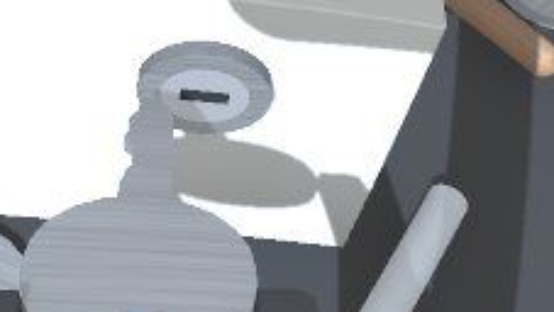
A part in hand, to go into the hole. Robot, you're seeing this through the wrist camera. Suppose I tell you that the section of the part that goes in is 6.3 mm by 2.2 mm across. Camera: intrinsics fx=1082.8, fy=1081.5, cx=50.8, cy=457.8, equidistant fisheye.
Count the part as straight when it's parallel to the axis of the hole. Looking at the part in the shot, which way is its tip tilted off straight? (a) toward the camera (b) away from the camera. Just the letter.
b
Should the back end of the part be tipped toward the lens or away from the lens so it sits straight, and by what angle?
Away from the lens, 20°
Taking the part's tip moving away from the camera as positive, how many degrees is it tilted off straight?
20°
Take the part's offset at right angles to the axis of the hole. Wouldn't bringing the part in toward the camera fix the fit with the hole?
No
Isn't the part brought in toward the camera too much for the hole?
Yes
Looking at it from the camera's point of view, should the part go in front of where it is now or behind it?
behind
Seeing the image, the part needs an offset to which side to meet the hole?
The right
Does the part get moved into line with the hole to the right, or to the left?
right
